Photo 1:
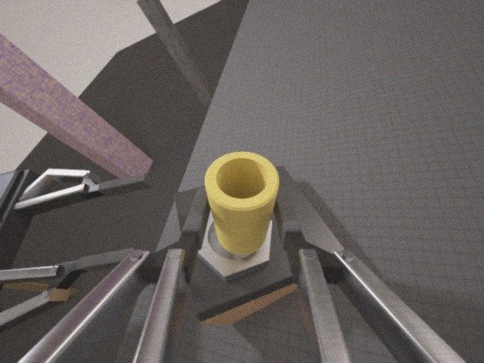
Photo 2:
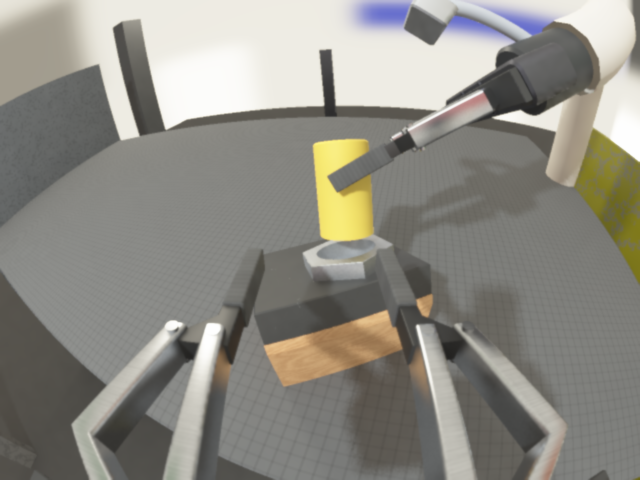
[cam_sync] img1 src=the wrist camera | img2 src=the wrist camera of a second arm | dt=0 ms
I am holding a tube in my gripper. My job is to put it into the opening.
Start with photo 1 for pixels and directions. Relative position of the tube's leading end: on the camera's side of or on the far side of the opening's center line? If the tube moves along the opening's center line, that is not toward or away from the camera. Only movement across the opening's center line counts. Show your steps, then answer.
Photo 1: tip at [242, 229], opening at [234, 233]
Photo 2: tip at [347, 233], opening at [345, 248]
Let g be the gap along the axis, d the offset away from photo 1's camera, and s the offset to the right in photo 1
s ≈ 6.3 mm
In photo 1 it looks 2.3 mm out along the axis: 0.49 g + 0.87 d - 0.03 s = 2.3
In photo 2 it looks 11.1 mm out along the axis: 0.95 g + 0.02 d + 0.3 s = 11.1
Solving: g = 9.8 mm, d = -2.6 mm
Answer: camera's side
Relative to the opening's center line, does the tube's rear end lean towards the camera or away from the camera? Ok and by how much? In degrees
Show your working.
Tip at [242, 229]
50 mm back along its center line: [242, 194]
If it were straight, that would be at [241, 187]
The difference has a component of 7.2 px towards the camera
At about 1.27 px/mm, that's 7.2 / 1.27 = 5.7 mm
Its rear end leans asin(5.7 / 50) = 7° that way, so its tip points away from the camera
Answer: towards, 7°
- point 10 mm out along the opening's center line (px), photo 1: [233, 226]
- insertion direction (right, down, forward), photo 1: [0.00, 0.69, 0.73]
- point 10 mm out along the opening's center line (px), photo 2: [343, 235]
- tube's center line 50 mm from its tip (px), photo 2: [342, 165]
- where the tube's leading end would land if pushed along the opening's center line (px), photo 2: [349, 245]
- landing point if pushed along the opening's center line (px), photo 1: [242, 235]
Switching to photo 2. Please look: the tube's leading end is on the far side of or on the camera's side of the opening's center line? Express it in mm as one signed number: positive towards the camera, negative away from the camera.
-6.1
